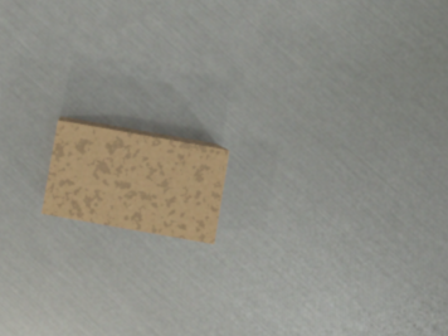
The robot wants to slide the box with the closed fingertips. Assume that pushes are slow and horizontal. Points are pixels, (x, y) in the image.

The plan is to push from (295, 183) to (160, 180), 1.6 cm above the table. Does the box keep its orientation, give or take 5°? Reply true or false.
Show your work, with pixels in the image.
In the image, it goes mostly left.
The center of mass is at (133, 177).
The push's line passes through the center of mass.
Pushing left, through the center of mass, slides it with almost no turn.
Answer: true
